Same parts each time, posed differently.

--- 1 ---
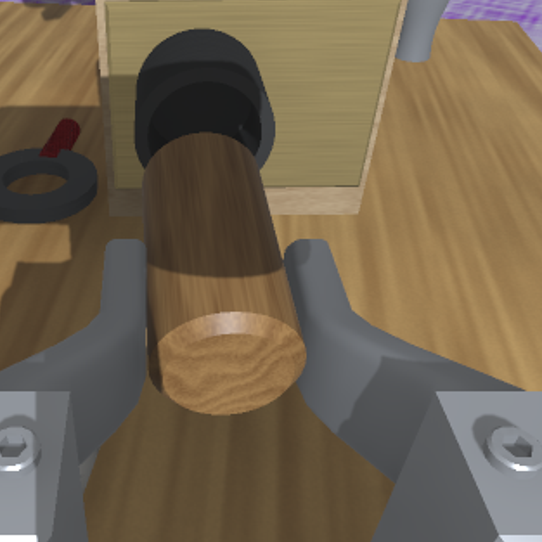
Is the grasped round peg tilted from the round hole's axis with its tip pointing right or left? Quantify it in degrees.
left, 1°
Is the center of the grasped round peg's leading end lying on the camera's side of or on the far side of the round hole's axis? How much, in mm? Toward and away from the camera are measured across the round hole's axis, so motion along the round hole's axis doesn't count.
far side, 0.4 mm
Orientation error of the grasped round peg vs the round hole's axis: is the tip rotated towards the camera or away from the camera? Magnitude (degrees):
towards, 5°
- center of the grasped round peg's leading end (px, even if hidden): [200, 178]

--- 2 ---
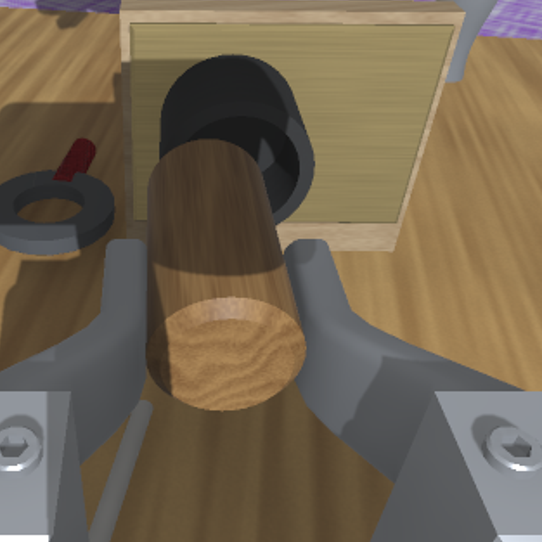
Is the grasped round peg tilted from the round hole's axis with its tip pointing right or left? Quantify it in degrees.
left, 1°
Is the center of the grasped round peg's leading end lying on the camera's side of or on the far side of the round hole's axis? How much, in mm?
far side, 1.5 mm
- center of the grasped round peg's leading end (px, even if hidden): [204, 186]

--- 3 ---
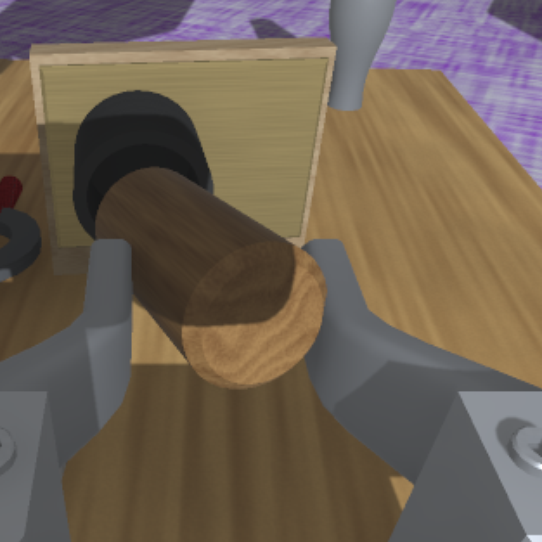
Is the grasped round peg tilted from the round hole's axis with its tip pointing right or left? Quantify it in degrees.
left, 17°
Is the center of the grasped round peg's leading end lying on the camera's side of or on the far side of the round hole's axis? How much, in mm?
0.0 mm
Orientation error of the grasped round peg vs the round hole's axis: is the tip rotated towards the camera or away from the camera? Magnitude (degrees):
away, 10°
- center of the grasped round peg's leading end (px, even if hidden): [146, 220]

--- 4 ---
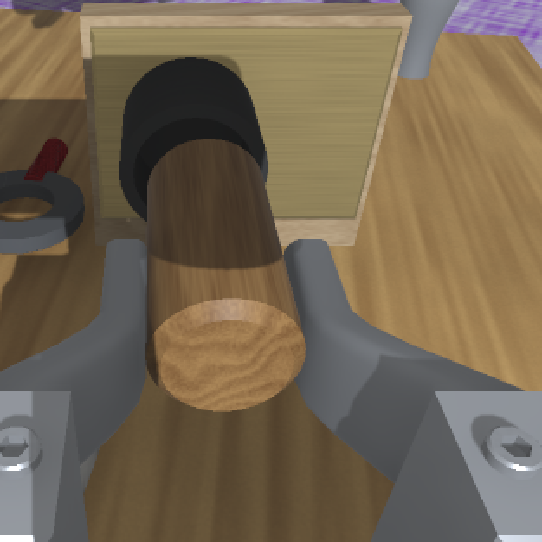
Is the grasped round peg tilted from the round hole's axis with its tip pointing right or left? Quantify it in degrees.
0°
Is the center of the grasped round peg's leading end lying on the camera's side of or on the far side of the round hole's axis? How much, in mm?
far side, 0.3 mm
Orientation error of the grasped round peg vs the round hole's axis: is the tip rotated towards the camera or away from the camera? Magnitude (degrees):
0°
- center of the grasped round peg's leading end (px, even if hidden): [204, 186]

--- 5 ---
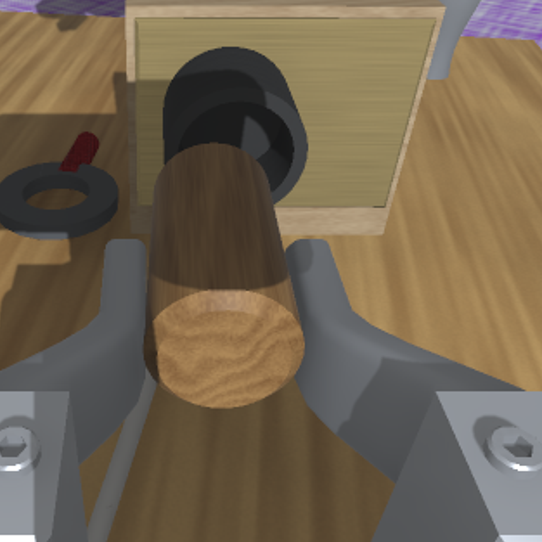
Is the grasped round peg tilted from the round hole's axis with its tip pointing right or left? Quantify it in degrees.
right, 1°
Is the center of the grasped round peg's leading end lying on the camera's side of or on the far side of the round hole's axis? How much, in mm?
far side, 0.7 mm
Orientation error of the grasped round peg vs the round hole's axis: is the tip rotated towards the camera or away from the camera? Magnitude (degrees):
away, 2°
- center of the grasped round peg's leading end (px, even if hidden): [210, 191]
